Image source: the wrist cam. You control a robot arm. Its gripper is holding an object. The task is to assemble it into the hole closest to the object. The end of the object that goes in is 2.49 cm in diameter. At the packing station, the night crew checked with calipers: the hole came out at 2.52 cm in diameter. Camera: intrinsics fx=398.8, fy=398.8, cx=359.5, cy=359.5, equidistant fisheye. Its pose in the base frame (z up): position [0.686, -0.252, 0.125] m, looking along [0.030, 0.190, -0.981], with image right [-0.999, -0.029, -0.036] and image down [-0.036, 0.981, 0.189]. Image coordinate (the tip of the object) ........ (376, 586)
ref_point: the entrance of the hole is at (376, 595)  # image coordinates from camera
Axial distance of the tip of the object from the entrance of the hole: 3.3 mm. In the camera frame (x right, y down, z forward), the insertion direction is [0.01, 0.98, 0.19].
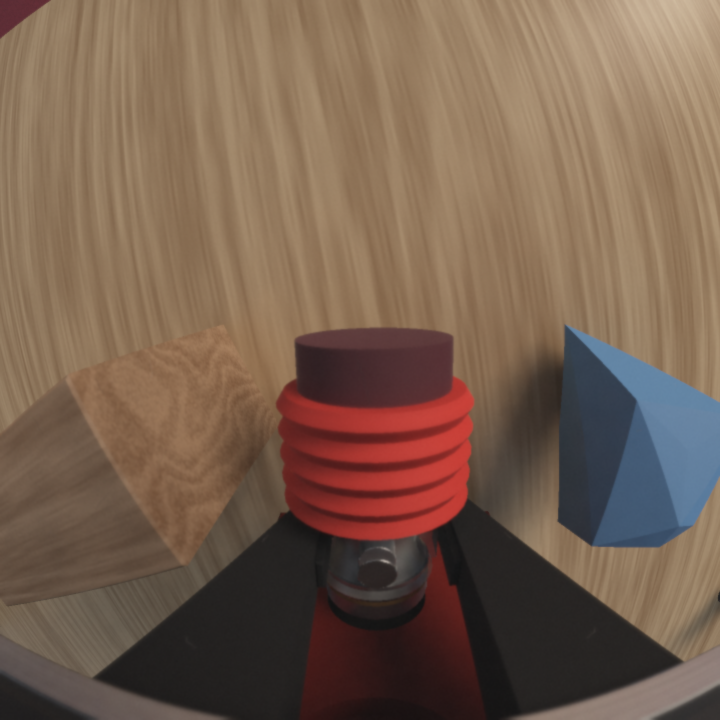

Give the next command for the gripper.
It's lined up and straight, so slide it straight in.
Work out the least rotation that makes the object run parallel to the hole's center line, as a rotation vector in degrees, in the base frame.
[0, 0, -1]
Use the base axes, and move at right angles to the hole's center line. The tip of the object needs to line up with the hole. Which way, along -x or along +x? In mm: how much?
0.0 mm
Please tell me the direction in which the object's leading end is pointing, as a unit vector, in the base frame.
[-0.05, 1.00, 0.00]
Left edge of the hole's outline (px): (327, 594)
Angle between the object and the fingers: 90°
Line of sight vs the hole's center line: 45°
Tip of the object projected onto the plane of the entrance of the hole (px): (376, 595)
